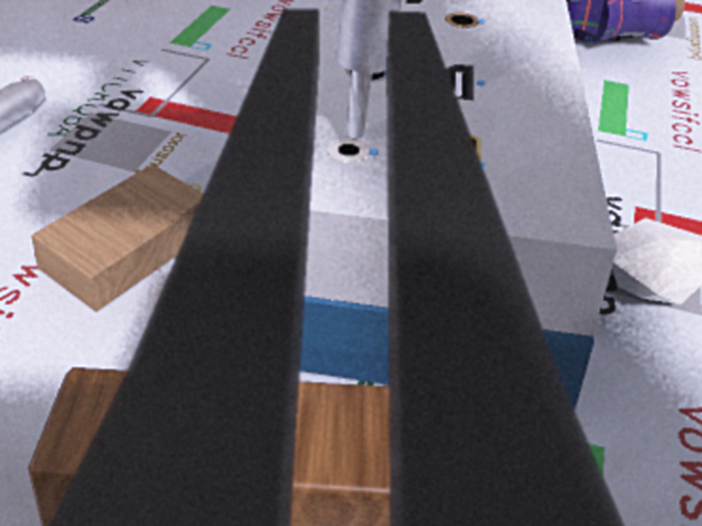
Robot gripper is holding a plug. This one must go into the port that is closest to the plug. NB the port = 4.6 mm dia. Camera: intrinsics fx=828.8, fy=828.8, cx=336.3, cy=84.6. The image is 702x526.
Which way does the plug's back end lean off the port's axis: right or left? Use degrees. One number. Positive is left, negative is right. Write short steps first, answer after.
Leading end at (354, 134)
20 mm back along its center line: (365, 49)
If it were straight, that would be at (359, 48)
The difference has a component of 6.0 px right
At about 5.24 px/mm, that's 6.0 / 5.24 = 1.1 mm
Its back end leans asin(1.1 / 20) = 3° that way, so its leading end points left
Answer: -3
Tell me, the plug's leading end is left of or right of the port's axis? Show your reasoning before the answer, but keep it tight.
Leading end at (354, 134), port at (348, 149)
Gap along the axis ≈ 3.4 mm
Pushed straight in, it lands at (353, 148)
Its miss has a component of 4.4 px right
Scale that way ≈ 4.88 px/mm
Offset = 4.4 / 4.88 = 0.9 mm
Answer: right
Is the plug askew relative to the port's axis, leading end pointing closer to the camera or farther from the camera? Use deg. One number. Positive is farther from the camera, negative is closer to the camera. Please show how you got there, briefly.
Leading end at (354, 134)
20 mm back along its center line: (365, 49)
If it were straight, that would be at (359, 48)
The difference has a component of 0.6 px closer to the camera
At about 2.48 px/mm, that's 0.6 / 2.48 = 0.2 mm
Its back end leans asin(0.2 / 20) = 1° that way, so its leading end points farther from the camera
Answer: 1
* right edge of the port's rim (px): (359, 150)
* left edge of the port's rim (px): (337, 149)
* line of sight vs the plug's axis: 55 degrees
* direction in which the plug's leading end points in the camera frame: [-0.10, 0.85, 0.52]
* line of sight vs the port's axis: 55 degrees
